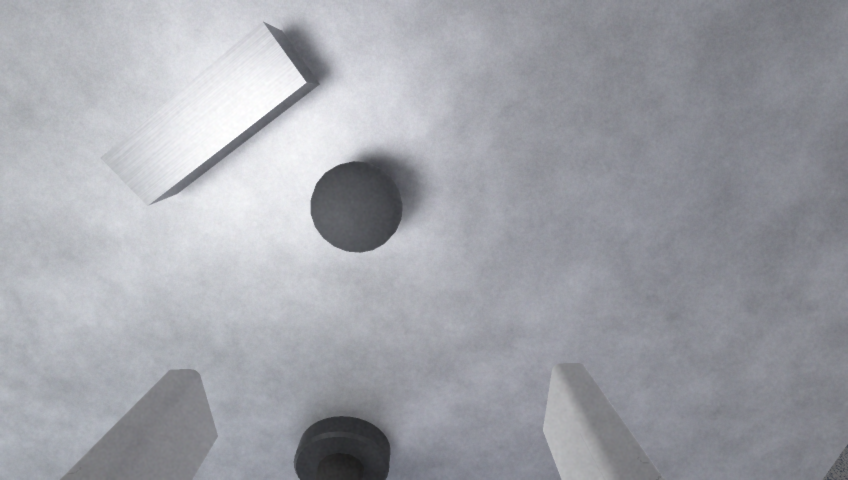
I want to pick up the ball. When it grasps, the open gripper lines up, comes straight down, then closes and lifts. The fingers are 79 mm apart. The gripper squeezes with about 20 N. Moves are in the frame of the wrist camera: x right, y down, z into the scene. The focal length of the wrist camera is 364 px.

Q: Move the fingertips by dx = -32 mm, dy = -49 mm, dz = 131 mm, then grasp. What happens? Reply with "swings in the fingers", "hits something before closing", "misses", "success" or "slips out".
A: slips out

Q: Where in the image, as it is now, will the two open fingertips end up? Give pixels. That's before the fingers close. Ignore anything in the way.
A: [285, 222] and [419, 221]
